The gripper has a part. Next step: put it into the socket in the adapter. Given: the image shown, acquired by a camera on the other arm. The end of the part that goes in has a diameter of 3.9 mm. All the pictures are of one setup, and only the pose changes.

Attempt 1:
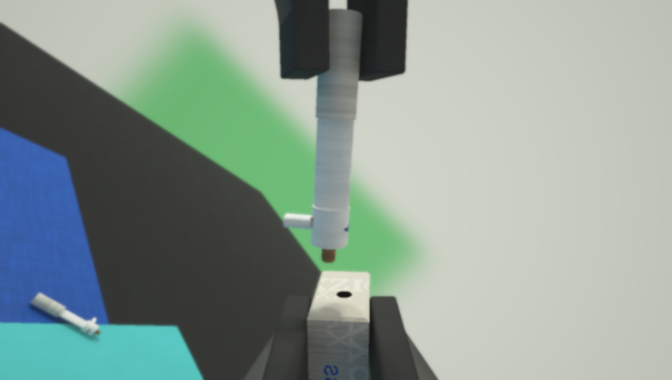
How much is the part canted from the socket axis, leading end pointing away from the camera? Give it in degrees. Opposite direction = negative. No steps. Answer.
0

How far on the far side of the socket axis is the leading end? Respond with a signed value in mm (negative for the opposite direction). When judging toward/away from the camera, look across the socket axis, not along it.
-1.9

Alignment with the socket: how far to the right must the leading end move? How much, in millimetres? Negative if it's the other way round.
4.6

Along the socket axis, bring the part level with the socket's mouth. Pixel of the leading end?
[328, 297]

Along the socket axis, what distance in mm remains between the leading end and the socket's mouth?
11.2 mm

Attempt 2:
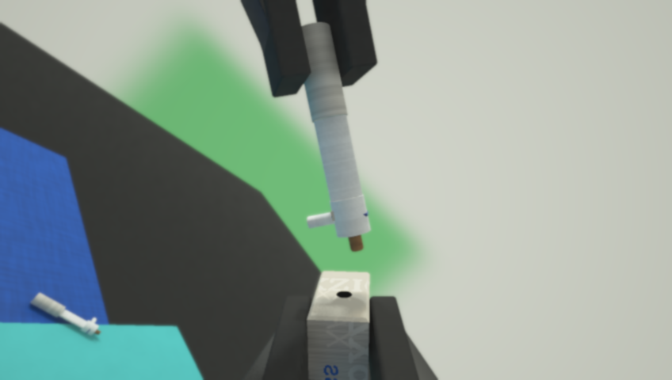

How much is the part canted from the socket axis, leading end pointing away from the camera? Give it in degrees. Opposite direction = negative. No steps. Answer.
-7

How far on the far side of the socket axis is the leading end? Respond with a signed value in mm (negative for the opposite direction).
3.8

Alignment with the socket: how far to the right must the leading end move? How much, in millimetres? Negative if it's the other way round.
-3.8

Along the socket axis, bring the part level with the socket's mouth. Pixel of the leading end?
[357, 288]

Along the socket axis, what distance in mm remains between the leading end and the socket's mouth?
12.3 mm

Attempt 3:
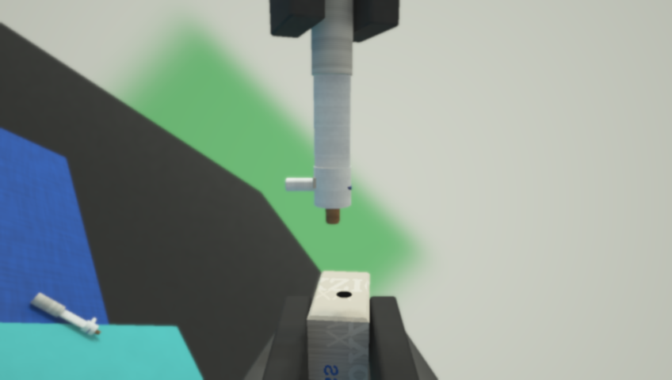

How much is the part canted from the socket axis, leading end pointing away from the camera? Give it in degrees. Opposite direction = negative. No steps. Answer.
0

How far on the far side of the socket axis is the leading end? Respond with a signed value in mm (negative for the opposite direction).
-0.9

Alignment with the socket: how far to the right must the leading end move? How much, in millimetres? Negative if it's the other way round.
3.3

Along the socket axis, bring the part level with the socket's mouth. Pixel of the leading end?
[332, 295]

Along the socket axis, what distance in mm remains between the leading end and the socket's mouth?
22.0 mm

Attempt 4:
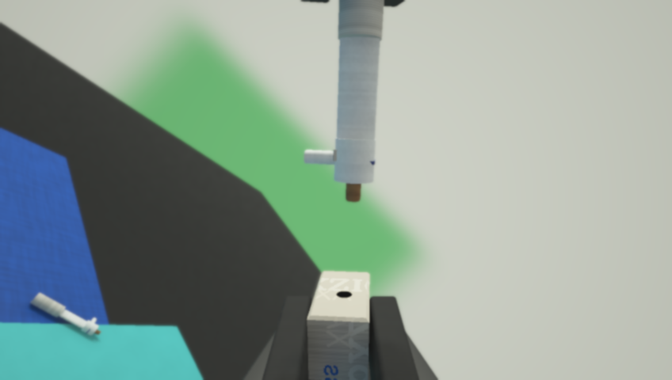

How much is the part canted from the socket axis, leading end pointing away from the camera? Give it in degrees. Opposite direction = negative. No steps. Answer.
-1

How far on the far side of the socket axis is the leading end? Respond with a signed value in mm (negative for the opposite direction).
-7.1

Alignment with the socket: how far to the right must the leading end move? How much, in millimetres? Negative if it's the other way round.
-2.2

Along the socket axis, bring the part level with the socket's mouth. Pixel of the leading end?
[352, 306]

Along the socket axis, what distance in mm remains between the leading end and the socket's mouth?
29.6 mm

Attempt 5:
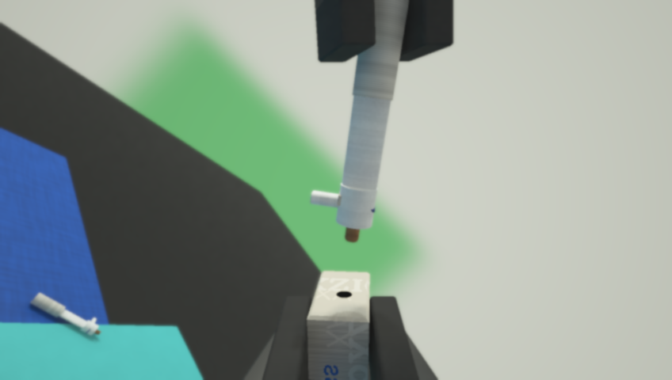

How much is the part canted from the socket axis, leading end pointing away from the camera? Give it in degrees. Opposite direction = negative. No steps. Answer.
3

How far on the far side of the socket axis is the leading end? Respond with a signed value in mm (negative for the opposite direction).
-0.3

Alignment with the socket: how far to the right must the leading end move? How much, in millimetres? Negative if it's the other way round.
-1.9

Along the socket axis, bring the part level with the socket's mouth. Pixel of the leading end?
[350, 294]

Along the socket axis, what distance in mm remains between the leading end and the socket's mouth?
16.7 mm

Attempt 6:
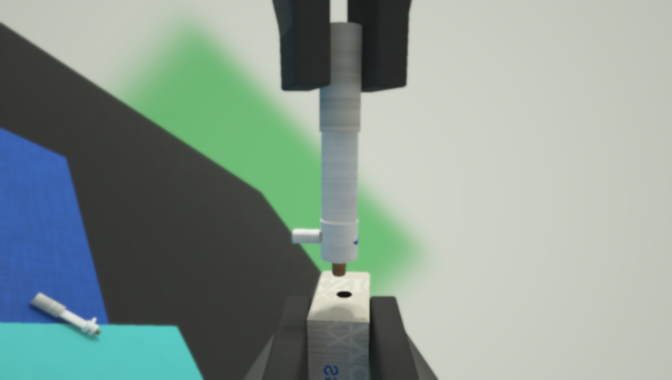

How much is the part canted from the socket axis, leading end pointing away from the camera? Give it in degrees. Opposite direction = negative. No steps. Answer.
0

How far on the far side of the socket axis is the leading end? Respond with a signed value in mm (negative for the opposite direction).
-4.0

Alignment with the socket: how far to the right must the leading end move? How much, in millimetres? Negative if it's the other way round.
1.5

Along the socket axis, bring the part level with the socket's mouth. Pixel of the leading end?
[338, 300]

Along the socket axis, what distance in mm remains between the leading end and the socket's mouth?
8.0 mm
